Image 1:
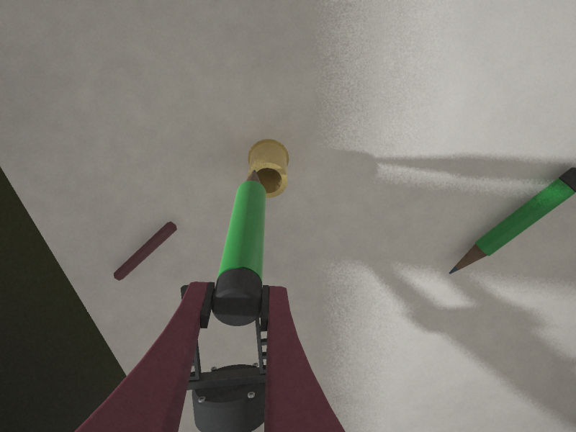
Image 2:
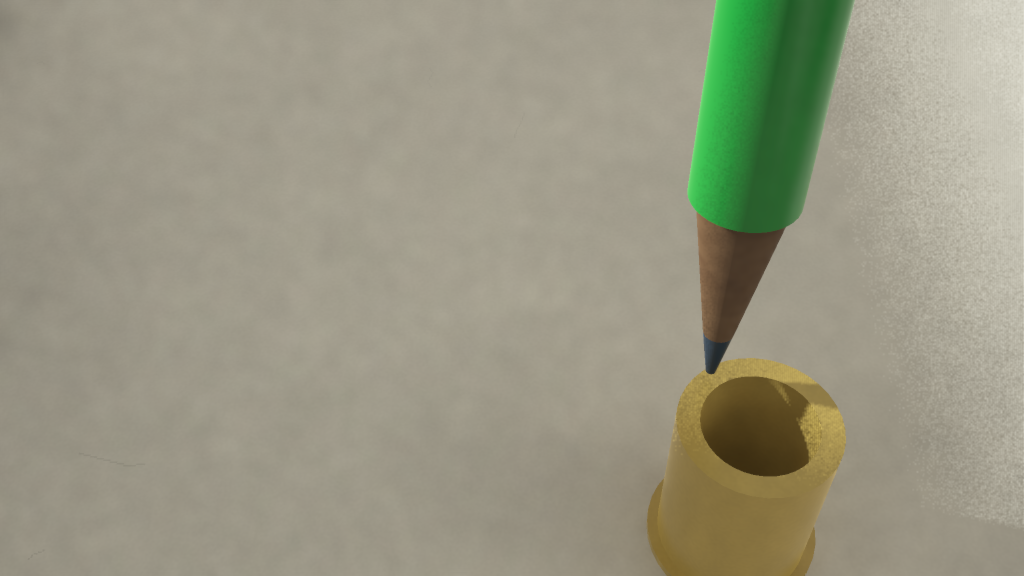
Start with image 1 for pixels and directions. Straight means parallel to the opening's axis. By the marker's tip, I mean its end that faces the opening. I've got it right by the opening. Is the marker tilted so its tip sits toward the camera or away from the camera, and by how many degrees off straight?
Tip away from the camera, 6°
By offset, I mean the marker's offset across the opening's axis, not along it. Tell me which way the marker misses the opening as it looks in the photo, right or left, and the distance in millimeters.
Left, 9.6 millimeters
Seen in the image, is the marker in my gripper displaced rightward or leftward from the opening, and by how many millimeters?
Leftward, 9.6 mm
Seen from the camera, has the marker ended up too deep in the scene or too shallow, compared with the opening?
Too shallow
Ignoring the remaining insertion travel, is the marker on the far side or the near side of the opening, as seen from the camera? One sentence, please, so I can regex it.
It is on the near side.
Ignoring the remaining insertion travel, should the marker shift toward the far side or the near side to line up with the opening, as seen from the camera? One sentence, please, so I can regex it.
It should shift toward the far side.
